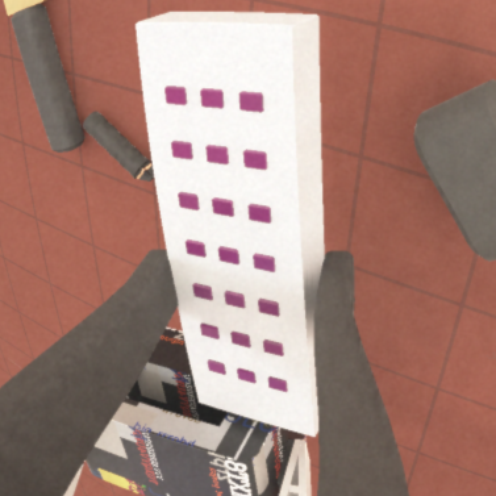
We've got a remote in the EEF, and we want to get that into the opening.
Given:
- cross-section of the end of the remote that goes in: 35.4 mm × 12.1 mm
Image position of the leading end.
(264, 405)

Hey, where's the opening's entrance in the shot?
(172, 390)

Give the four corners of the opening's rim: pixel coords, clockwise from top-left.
(131, 357), (242, 388), (219, 427), (104, 390)

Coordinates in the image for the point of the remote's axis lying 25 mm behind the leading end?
(254, 337)

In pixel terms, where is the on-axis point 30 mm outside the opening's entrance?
(154, 310)

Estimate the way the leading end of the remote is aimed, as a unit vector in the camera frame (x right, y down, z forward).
[-0.02, 0.87, 0.49]

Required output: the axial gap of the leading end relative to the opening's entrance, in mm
3.3

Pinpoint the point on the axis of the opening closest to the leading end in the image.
(170, 382)

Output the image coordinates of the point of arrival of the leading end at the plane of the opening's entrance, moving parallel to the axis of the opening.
(265, 413)

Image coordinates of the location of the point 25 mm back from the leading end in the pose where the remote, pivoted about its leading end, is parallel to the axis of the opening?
(257, 337)

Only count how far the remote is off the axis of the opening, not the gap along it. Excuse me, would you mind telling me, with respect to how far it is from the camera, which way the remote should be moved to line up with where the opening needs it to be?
Farther from the camera

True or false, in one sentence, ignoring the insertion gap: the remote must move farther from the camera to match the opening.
True, it must move farther from the camera.

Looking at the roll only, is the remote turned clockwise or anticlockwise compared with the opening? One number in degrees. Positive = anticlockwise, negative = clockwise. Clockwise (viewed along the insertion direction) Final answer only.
-4

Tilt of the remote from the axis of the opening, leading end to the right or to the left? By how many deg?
1 degree right

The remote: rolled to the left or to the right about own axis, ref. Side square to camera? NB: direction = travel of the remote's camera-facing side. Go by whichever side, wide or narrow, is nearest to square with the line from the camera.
left

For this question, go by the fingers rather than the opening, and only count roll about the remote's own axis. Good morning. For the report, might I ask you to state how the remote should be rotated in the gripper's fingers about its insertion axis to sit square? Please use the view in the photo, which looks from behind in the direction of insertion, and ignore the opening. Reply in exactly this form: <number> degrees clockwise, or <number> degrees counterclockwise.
17 degrees counterclockwise

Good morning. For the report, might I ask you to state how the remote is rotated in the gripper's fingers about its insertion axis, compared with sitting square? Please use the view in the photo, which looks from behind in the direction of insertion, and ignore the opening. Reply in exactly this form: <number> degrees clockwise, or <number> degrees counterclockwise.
17 degrees clockwise

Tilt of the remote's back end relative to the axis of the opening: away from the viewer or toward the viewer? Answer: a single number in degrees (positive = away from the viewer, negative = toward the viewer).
1
